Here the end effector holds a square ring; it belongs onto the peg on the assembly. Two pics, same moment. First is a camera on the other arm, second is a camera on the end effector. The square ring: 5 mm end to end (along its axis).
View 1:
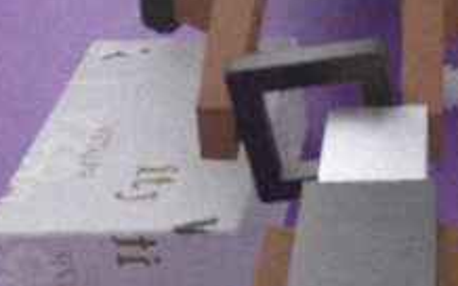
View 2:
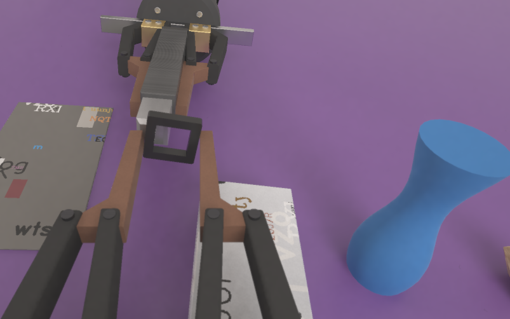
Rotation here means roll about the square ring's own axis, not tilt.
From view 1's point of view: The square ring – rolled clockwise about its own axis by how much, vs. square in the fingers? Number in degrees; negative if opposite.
-10.3
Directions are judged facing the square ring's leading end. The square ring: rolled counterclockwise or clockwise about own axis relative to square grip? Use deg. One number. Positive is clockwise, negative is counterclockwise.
-10.3
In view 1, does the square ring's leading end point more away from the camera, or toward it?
Toward
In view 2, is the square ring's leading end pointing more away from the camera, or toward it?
Away
